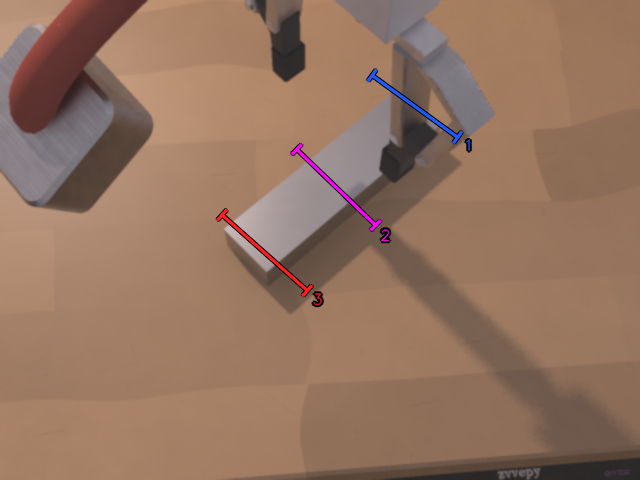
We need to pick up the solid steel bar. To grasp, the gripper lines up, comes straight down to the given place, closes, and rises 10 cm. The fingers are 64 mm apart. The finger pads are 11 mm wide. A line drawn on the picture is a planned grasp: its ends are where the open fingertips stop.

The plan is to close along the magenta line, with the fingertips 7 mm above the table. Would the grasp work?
Yes.
